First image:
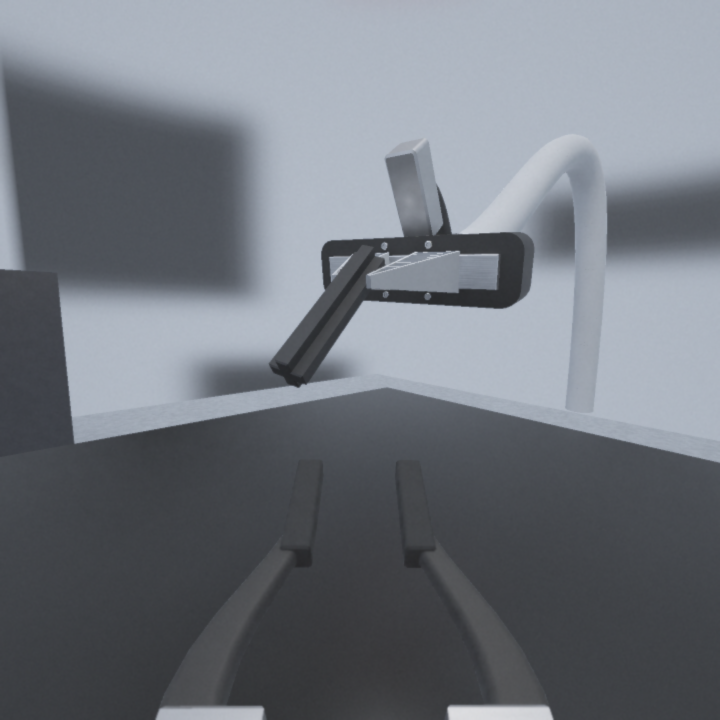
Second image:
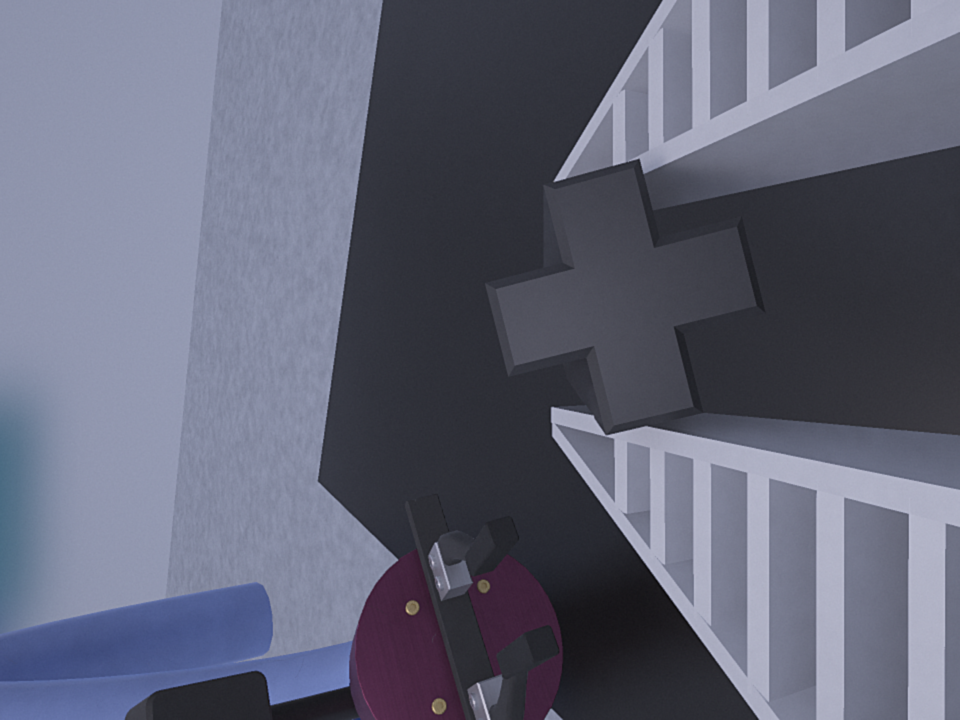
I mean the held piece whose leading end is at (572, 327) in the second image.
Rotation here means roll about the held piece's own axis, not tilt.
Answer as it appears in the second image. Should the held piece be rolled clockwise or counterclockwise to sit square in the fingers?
Clockwise

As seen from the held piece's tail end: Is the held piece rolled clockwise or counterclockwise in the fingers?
Counterclockwise
